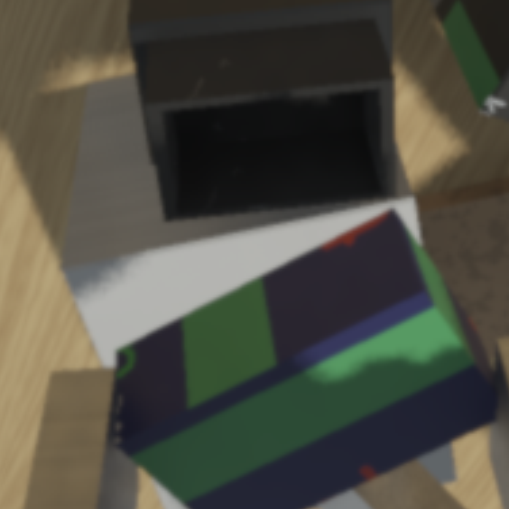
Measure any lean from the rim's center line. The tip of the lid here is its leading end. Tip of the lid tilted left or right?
Left
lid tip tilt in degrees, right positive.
-3
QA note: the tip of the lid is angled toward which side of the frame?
Left
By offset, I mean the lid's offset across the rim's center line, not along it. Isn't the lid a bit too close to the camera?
No
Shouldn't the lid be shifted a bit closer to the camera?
Yes
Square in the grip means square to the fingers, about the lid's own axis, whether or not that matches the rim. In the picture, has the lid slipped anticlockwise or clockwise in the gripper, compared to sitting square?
anticlockwise
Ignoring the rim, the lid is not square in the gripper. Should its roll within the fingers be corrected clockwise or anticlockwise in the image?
Clockwise
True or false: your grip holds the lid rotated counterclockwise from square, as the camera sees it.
True
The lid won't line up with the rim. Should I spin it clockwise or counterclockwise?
Spin it 25° clockwise.
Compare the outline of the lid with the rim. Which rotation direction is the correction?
Clockwise
